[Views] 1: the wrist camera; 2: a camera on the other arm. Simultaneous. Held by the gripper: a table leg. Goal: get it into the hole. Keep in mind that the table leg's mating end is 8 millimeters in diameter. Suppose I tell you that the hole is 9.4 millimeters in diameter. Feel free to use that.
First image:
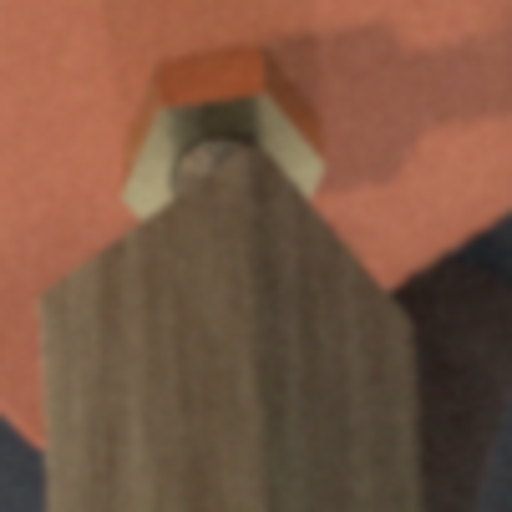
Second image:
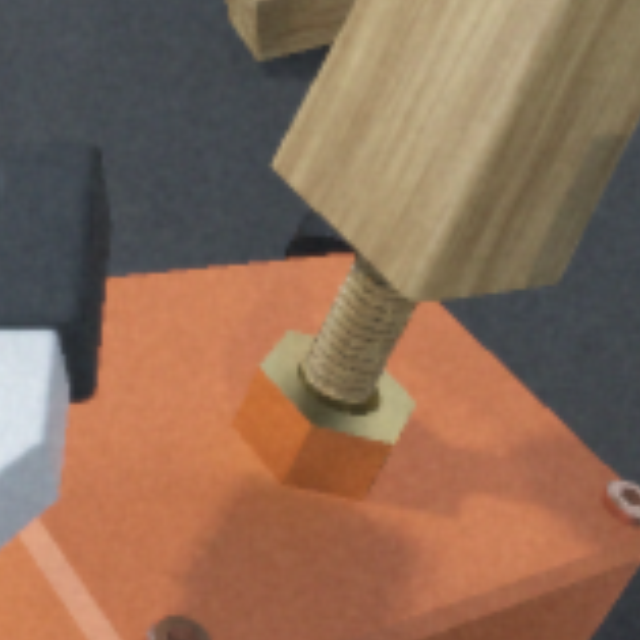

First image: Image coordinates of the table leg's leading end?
[219, 178]
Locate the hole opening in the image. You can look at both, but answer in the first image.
[223, 182]
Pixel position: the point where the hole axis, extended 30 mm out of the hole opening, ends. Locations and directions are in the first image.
[234, 395]
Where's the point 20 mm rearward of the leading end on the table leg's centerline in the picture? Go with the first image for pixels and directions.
[226, 314]
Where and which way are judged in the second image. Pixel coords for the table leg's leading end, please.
[336, 379]
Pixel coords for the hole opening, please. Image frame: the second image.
[339, 385]
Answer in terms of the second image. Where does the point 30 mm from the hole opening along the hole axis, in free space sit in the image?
[460, 146]
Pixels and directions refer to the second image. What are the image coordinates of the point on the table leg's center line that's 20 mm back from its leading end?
[414, 225]
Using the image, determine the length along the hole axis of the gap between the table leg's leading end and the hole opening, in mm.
0.2 mm
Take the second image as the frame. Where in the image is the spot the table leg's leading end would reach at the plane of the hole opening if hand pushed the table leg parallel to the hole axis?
[335, 380]
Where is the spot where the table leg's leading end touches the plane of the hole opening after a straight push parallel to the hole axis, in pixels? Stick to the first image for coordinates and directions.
[219, 177]
